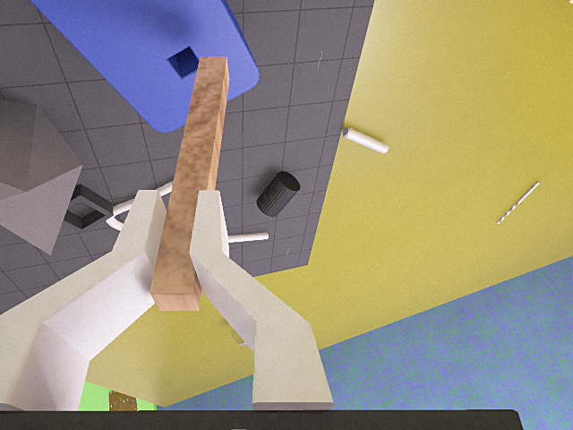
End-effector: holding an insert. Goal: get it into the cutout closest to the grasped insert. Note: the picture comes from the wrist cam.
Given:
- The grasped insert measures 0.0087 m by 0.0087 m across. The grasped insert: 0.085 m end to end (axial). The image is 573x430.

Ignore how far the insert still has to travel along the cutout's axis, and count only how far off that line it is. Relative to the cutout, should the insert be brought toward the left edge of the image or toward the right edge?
It should be brought toward the left edge.

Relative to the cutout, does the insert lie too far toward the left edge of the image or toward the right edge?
It lies too far toward the right edge.

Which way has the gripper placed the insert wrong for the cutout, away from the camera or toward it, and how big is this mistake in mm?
Toward the camera, 3.8 mm.

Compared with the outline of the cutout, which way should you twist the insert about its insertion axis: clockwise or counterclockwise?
Twist it counterclockwise.

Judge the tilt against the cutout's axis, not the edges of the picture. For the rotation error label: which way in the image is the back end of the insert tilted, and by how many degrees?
Left, 17°

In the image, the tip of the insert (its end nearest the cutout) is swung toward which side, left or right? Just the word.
right

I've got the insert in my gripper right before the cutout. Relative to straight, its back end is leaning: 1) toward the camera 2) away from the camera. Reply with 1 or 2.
1

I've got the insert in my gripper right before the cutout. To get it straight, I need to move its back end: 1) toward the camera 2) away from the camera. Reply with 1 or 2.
2

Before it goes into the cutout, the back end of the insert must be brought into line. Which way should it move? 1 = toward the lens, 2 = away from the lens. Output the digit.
2
